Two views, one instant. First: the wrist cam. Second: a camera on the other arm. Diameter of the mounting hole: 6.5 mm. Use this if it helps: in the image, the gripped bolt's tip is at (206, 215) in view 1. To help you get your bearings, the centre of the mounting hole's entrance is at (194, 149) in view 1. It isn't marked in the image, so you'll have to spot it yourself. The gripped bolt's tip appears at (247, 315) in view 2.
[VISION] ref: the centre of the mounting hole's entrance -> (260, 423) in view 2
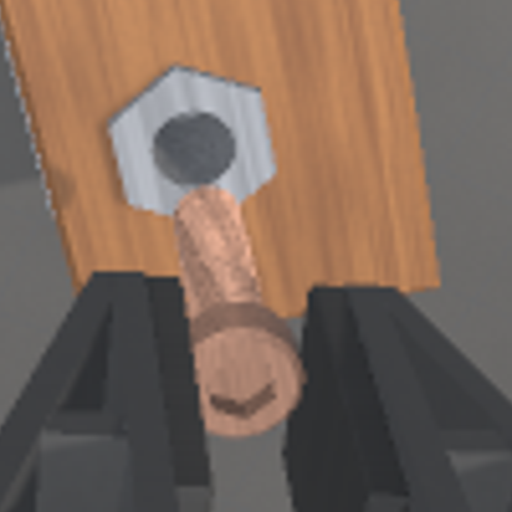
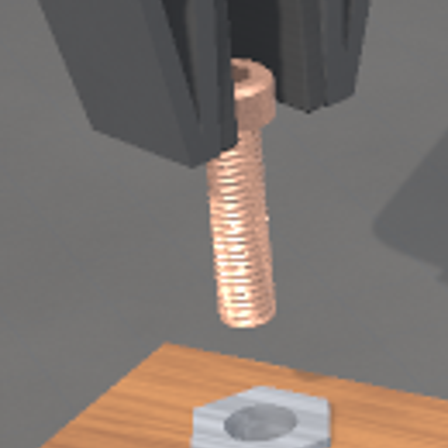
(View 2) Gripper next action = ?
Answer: It's lined up and straight, so push it straight in.
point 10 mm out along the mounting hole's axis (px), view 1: (206, 207)
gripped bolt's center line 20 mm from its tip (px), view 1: (236, 363)
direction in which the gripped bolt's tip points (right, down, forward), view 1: [0.10, -0.52, 0.85]
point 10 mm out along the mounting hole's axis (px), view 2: (251, 323)
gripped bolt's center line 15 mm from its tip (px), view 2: (234, 159)
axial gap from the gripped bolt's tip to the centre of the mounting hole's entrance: 10.6 mm
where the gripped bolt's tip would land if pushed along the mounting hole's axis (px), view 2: (257, 421)
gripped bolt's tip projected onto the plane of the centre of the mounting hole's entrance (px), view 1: (193, 154)
